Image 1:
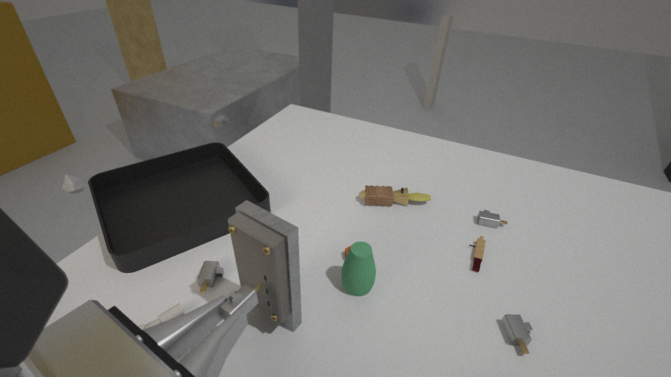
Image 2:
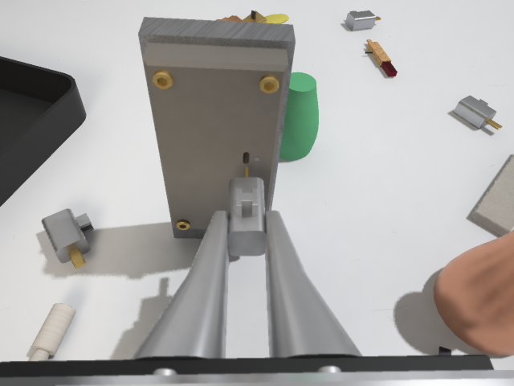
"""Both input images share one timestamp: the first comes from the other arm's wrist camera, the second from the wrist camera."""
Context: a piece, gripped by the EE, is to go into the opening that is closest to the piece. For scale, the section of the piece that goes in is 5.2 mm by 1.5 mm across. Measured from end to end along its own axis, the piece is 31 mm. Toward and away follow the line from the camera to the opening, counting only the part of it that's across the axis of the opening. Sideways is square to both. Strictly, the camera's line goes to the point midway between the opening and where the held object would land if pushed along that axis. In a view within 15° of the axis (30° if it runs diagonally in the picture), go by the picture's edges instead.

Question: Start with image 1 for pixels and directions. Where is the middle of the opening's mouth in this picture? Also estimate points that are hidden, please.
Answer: (265,278)

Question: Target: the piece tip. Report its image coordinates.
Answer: (260,284)

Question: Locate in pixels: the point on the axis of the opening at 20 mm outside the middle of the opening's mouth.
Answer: (244,297)

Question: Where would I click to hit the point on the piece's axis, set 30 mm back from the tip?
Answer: (228,315)

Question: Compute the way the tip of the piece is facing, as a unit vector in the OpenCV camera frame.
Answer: [0.56, -0.48, 0.68]

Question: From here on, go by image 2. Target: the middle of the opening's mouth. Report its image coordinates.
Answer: (246,157)

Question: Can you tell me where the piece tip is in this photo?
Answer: (246,171)

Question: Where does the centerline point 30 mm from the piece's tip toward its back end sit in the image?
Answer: (247,241)

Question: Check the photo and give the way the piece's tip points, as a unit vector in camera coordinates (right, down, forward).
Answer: [-0.03, -0.76, 0.65]

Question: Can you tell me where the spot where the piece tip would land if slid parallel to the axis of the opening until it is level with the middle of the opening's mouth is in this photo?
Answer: (246,162)

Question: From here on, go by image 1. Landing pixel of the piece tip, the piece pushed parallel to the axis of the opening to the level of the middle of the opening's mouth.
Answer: (265,280)

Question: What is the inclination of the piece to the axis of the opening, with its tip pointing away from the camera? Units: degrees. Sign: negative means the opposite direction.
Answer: 0

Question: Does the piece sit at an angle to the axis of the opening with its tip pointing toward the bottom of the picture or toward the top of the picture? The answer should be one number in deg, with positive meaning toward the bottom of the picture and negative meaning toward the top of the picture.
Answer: -1

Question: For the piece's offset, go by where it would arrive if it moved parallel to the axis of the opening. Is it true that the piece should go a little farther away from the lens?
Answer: No

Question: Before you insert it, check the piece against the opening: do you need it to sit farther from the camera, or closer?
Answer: Closer

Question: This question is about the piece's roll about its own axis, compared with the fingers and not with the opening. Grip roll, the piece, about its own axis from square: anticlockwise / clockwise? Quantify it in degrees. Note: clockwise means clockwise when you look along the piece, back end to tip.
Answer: 0°

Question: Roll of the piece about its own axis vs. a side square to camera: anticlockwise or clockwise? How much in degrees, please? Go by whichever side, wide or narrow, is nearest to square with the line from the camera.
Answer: Hard to tell from this view: somewhere between 1° clockwise and 62° anticlockwise. A closer look or another angle would help.
